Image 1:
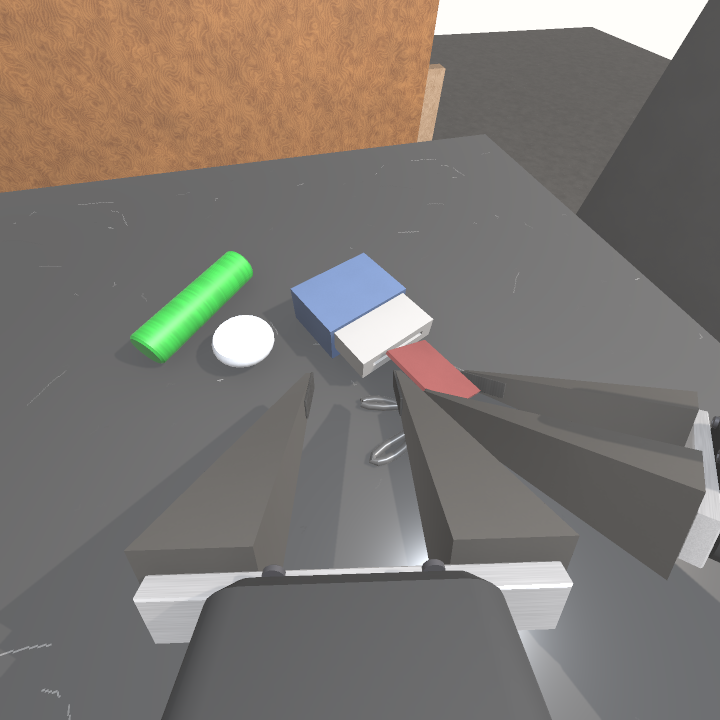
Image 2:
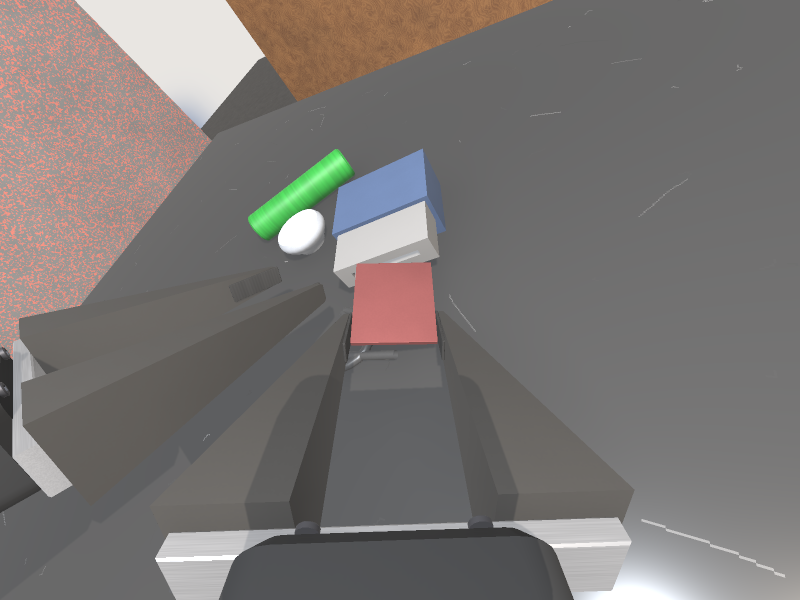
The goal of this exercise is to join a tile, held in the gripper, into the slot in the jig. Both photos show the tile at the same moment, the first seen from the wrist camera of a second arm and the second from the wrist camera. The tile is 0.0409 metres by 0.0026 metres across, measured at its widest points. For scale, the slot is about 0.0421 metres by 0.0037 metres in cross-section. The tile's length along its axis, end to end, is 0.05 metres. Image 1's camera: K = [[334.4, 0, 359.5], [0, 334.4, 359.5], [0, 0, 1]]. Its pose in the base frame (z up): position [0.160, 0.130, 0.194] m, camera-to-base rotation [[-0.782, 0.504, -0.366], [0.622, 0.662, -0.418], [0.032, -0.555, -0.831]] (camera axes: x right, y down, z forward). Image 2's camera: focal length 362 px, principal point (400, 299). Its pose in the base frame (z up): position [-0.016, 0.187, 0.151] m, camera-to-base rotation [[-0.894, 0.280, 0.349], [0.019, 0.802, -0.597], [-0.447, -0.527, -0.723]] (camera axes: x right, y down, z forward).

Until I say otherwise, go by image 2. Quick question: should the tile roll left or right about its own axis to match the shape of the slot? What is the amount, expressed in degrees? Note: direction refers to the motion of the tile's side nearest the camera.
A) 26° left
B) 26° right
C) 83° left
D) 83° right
A
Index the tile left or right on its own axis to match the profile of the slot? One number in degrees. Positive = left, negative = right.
+26
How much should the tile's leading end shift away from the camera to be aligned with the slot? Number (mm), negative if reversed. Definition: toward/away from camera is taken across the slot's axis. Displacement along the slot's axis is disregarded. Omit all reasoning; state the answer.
+2.0
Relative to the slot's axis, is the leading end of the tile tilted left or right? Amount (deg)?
0°
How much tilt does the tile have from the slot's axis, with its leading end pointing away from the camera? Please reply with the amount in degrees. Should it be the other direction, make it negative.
0
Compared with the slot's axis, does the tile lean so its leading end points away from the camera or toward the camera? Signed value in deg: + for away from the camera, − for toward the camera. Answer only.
0
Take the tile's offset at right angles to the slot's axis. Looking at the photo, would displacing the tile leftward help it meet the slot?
Yes
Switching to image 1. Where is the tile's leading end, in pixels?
(406, 346)
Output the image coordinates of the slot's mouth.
(398, 347)
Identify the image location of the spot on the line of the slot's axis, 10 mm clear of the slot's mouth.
(409, 358)
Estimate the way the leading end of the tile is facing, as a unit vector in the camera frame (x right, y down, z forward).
[-0.62, -0.66, 0.42]
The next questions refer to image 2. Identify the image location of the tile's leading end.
(393, 264)
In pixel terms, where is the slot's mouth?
(384, 264)
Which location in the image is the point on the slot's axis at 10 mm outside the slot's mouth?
(384, 278)
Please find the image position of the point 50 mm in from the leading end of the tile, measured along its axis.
(394, 343)
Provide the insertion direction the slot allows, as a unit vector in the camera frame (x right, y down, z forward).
[-0.01, -0.80, 0.59]
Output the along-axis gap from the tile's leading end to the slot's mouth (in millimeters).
1.7 mm
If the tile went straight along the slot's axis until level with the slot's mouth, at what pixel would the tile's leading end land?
(393, 262)
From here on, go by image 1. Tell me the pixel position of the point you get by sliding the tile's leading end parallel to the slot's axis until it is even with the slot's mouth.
(404, 344)
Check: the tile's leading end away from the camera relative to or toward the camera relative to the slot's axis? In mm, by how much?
Away, 3.2 mm
